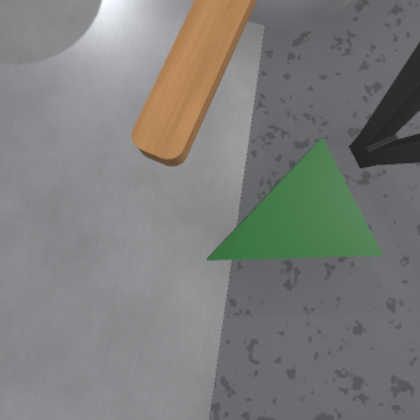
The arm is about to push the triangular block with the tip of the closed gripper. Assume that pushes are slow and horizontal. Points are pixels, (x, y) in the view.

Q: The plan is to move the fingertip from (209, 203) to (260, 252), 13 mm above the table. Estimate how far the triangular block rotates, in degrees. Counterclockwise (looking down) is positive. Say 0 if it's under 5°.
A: 35
